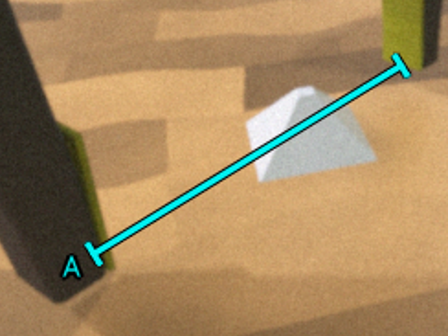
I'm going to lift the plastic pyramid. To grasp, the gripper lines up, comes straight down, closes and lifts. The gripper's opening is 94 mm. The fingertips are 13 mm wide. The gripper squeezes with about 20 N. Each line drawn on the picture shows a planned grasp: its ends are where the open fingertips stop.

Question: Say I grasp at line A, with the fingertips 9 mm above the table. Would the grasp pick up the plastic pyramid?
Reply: No.
